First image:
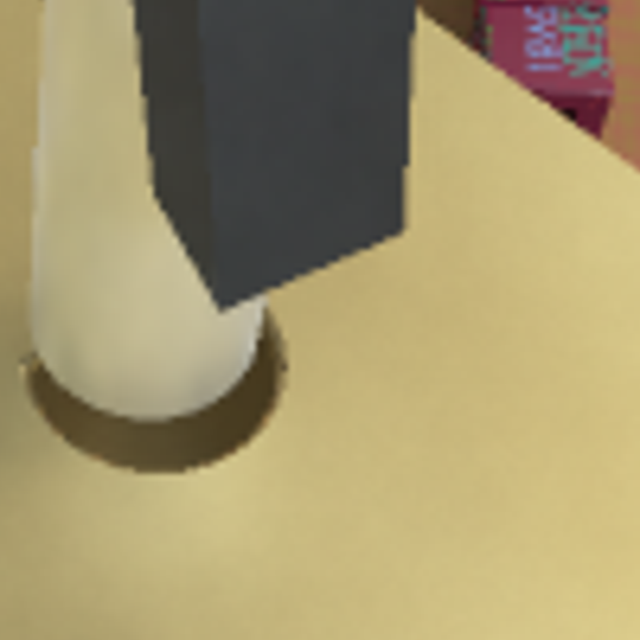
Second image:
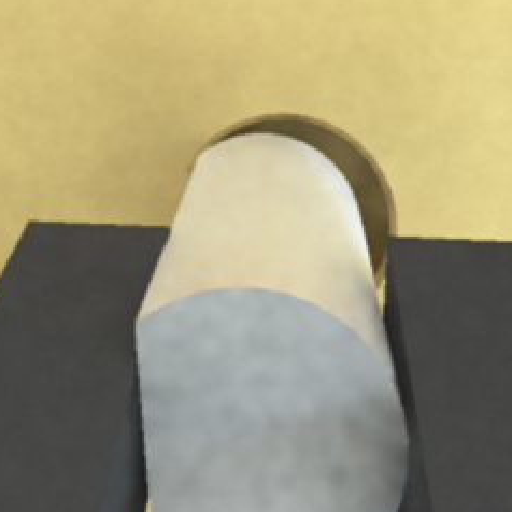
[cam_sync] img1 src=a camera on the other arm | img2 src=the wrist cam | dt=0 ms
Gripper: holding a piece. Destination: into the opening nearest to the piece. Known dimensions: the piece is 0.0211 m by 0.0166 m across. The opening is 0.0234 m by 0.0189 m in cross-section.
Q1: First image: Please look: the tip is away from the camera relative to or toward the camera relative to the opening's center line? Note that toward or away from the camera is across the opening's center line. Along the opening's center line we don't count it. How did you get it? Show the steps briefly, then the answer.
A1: Tip at [143, 317], opening at [151, 354]
Gap along the axis ≈ 3.0 mm
Pushed straight in, it lands at [141, 335]
Its miss has a component of 17.4 px away from the camera
Scale that way ≈ 9.22 px/mm
Offset = 17.4 / 9.22 = 1.9 mm
Final answer: Away
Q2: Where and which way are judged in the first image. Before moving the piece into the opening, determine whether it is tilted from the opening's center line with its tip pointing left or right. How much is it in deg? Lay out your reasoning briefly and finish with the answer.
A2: Tip at [143, 317]
10 mm back along its center line: [150, 257]
If it were straight, that would be at [151, 257]
The difference has a component of 0.7 px left
At about 11.33 px/mm, that's 0.7 / 11.33 = 0.1 mm
Its tail end leans asin(0.1 / 10) = 1° that way, so its tip points right
Final answer: Right, 1°
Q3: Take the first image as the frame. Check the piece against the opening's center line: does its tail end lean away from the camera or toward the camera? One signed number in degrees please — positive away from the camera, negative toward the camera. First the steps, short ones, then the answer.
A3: Tip at [143, 317]
10 mm back along its center line: [150, 257]
If it were straight, that would be at [151, 257]
The difference has a component of 0.8 px toward the camera
At about 9.36 px/mm, that's 0.8 / 9.36 = 0.1 mm
Its tail end leans asin(0.1 / 10) = 1° that way, so its tip points away from the camera
Final answer: -1
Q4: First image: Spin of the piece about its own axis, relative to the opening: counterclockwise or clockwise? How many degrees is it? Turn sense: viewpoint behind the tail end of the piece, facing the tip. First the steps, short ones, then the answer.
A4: Across its tip, its midline runs from [45, 365] to [239, 271]
Matched to the opening, that would run from [62, 385] to [221, 252]
So it's rolled about 14° clockwise
Final answer: Clockwise, 14°
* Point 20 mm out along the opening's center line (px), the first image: [168, 231]
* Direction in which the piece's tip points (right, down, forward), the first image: [0.02, 0.64, 0.77]
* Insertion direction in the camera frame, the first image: [0.01, 0.65, 0.76]
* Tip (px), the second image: [261, 231]
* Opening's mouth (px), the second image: [282, 227]
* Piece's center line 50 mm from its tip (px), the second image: [248, 375]
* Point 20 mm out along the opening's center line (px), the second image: [280, 268]
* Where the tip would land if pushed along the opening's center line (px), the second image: [262, 226]
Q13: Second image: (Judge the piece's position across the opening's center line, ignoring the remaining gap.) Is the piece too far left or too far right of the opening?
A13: left
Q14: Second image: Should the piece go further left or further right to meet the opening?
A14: right
